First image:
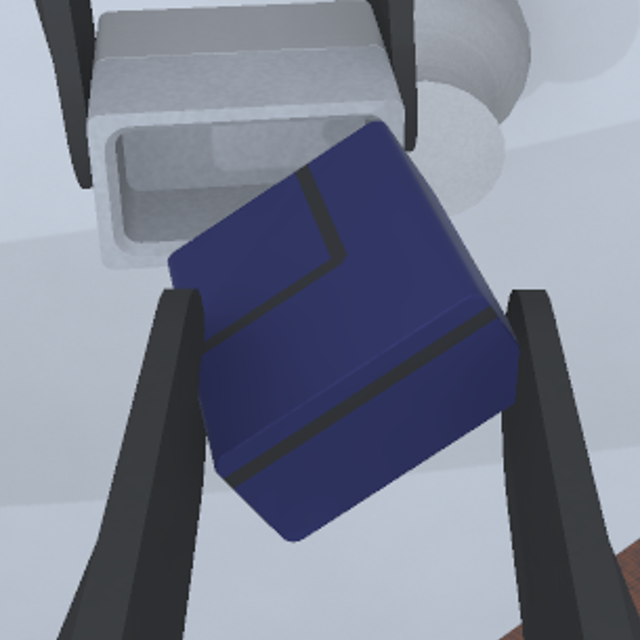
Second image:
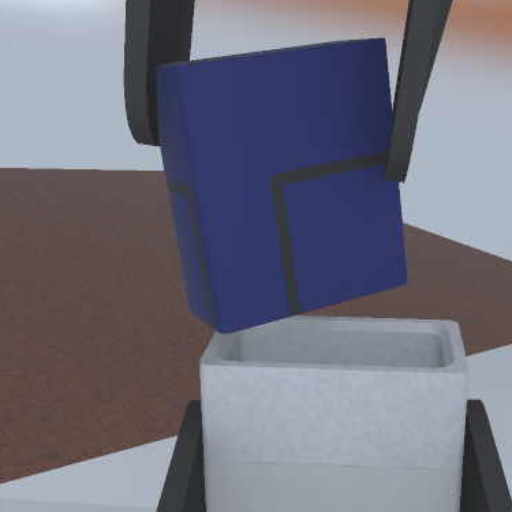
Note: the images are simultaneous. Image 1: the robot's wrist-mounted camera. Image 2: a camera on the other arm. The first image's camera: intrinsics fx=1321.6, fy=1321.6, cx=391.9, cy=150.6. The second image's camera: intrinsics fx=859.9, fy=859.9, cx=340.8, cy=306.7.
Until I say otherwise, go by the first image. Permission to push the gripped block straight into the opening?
Not yet. Tilt the gripped block's rear end 7° left, pivoting on its leading end. Twist it 31° clockwise, as seen from its rear end. Shift the gripped block 4.6 mm left and 2.6 mm towards the camera. Then slide it straight in.

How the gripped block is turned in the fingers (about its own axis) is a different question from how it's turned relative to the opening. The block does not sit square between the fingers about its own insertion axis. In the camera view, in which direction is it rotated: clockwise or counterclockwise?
Counterclockwise

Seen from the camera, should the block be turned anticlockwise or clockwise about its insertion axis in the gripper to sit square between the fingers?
Clockwise

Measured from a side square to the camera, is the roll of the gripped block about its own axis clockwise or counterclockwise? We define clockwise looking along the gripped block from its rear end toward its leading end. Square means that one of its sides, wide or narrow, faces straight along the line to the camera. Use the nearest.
Counterclockwise
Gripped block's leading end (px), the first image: [303, 229]
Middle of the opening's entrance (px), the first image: [251, 186]
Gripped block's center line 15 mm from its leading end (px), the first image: [340, 320]
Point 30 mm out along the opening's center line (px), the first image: [270, 384]
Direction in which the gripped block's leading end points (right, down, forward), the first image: [-0.27, -0.48, 0.83]
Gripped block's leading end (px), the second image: [299, 296]
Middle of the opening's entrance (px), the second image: [337, 341]
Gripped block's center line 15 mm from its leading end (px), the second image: [282, 175]
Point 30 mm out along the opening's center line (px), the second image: [340, 86]
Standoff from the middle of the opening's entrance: 4.8 mm
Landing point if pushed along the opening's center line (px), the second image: [299, 333]
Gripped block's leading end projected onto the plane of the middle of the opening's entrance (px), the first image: [299, 202]

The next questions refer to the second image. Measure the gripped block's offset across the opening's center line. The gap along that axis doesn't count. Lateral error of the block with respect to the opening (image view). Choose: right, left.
Left
